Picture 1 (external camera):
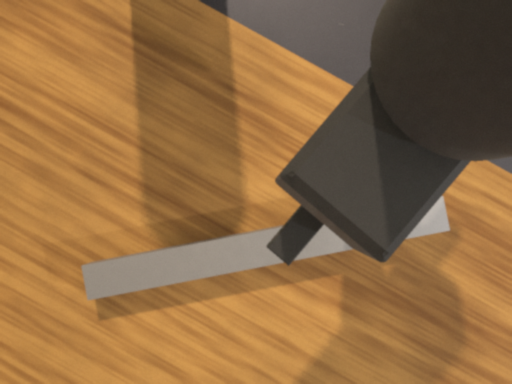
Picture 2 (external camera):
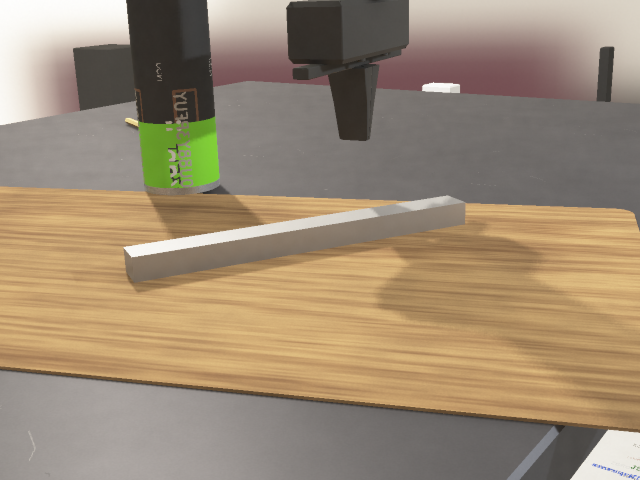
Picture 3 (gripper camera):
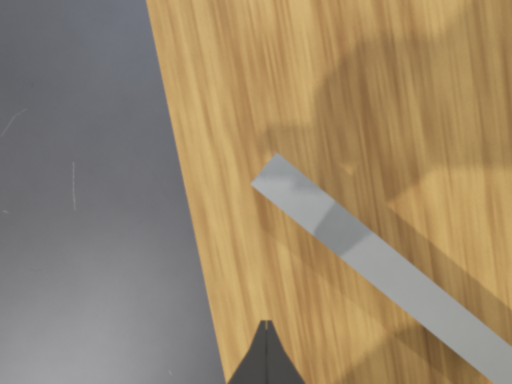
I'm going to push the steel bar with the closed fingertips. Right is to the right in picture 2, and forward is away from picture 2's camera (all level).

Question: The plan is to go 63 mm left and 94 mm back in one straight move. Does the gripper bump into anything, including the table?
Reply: No.
